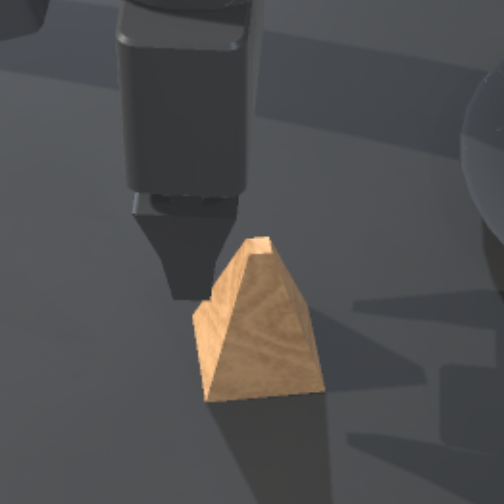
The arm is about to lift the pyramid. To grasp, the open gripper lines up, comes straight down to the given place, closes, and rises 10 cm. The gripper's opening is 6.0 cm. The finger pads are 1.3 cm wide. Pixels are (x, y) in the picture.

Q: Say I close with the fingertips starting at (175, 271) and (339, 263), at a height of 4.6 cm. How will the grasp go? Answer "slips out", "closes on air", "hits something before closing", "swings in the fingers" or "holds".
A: holds
